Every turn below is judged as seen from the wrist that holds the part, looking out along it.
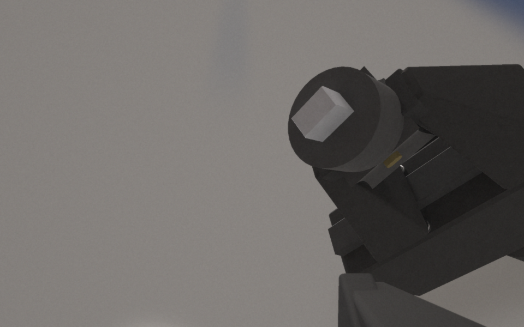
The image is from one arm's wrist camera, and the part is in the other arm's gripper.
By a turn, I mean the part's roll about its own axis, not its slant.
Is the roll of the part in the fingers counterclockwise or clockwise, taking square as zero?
clockwise

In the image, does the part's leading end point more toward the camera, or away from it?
toward
